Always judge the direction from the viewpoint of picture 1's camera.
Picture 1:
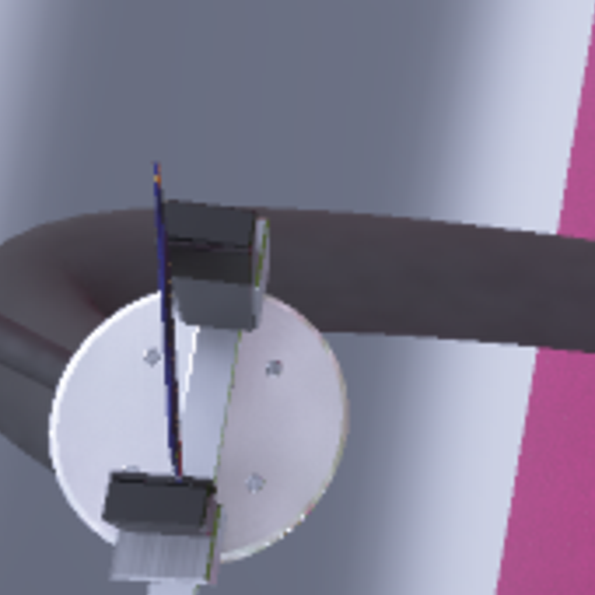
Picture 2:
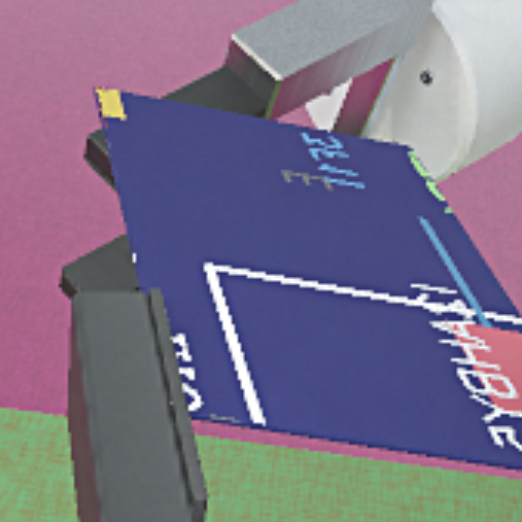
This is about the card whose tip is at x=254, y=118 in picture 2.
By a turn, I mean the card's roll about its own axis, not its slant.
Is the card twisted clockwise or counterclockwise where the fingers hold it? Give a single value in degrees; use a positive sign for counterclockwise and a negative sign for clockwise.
13
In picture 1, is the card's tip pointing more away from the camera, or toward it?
toward
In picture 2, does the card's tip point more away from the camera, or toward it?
away
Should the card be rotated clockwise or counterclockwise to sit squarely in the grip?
clockwise
